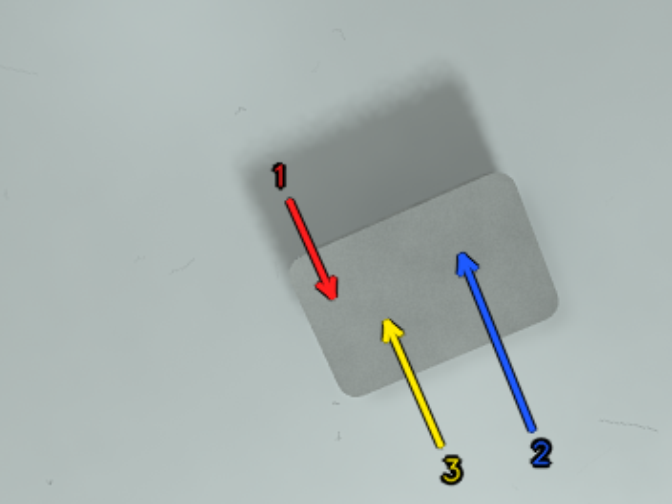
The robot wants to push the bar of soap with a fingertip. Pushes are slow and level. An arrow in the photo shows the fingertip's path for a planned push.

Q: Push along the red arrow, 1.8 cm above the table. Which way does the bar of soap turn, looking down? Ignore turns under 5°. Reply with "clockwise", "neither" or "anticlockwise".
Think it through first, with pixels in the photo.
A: The push goes from [289, 201] to [332, 295].
In the photo, it goes mostly down.
The center of mass is at [422, 283].
The push's line passes left of the center of mass.
Pushing down, left of the center of mass, turns it counterclockwise.
Answer: anticlockwise
